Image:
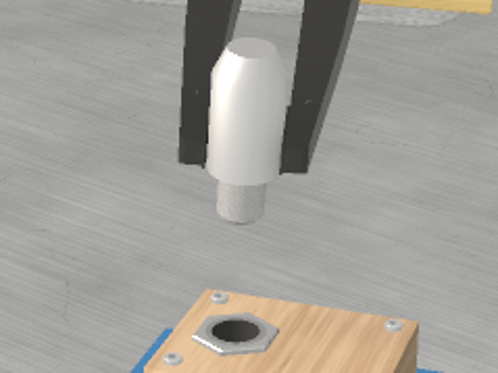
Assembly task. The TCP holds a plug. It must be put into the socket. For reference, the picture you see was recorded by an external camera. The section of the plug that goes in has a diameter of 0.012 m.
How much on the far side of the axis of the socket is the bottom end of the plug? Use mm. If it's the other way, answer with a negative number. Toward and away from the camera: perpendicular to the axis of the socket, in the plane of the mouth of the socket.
3.7
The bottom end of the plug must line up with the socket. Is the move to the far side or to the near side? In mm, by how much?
near side, 3.7 mm
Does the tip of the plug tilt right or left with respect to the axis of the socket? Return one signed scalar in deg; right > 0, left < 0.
-2.2
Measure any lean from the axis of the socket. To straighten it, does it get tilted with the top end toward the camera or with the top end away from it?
Top away
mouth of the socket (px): x=235, y=331
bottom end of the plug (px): x=240, y=216
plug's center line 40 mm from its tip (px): x=249, y=72
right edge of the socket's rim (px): x=260, y=331
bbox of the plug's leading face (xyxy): [223, 207, 256, 225]
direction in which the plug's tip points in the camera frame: [-0.08, 0.92, 0.38]
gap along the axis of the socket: 29.8 mm
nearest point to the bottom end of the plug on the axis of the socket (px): x=238, y=222
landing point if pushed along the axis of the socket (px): x=237, y=324
